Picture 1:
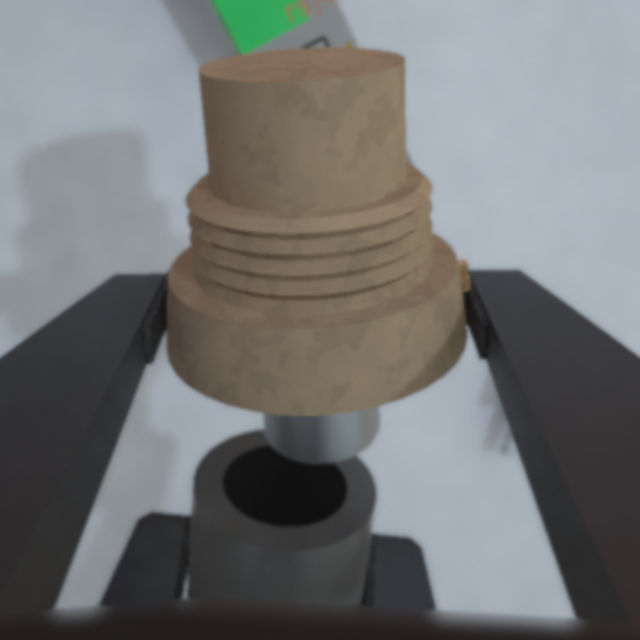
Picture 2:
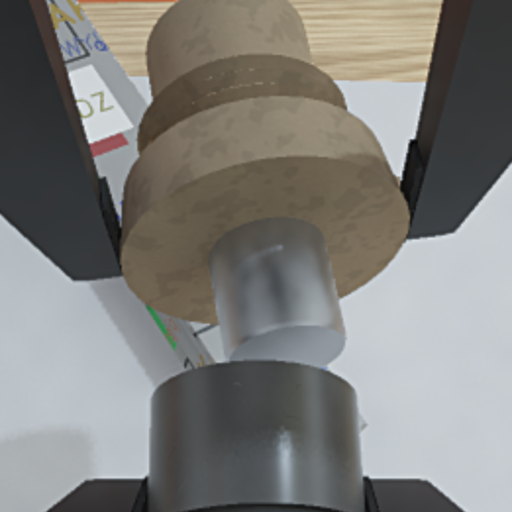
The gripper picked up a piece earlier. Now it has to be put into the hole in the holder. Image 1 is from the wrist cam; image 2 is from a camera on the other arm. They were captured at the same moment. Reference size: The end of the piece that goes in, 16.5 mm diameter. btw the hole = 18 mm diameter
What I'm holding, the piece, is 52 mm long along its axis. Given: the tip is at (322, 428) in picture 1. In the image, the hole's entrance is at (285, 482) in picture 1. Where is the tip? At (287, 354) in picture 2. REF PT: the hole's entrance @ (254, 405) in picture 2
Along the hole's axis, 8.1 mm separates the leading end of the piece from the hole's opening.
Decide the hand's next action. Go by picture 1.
Swing the piece's back end 8 deg right, pivoting on its tip. Move the piece 4.4 mm left and 2.4 mm towards the camera. Then slide it straight in.
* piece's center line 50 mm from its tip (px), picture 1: (302, 78)
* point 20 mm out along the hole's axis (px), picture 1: (297, 360)
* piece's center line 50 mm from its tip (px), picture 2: (228, 61)
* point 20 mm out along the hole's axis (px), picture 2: (251, 269)
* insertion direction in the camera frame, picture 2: [0.03, 0.94, -0.34]
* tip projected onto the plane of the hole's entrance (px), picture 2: (289, 410)
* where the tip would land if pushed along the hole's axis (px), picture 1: (316, 475)

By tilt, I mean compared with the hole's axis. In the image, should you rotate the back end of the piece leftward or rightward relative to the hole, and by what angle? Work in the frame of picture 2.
Rightward, 8°

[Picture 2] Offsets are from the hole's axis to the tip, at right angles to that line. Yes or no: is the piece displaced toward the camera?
No

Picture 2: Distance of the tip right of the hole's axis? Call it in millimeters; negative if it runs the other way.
+4.5

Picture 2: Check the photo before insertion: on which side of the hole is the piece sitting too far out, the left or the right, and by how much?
The right, 4.5 mm
